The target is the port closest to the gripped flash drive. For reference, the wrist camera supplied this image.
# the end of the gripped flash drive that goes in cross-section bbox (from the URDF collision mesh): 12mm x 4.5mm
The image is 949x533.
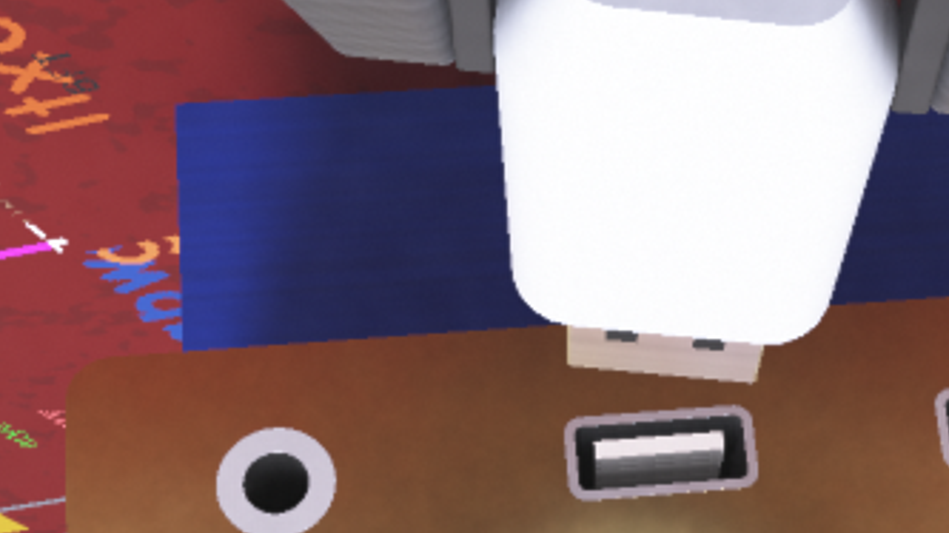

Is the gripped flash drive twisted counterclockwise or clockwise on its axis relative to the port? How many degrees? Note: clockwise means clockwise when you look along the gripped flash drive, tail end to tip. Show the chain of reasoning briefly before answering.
Across its tip, its midline runs from x=570, y=334 to x=757, y=352
Matched to the port, that would run from x=570, y=350 to x=757, y=336
So it's rolled about 10° clockwise
So: clockwise, 10 degrees
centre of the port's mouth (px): x=661, y=452
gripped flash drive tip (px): x=664, y=343
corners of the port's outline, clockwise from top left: x=573, y=427, x=741, y=414, x=749, y=477, x=579, y=491
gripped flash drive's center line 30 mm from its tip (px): x=692, y=89
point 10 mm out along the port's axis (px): x=667, y=401
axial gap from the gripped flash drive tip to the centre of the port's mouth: 19.4 mm
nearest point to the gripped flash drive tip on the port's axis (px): x=674, y=346
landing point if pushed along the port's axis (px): x=652, y=449
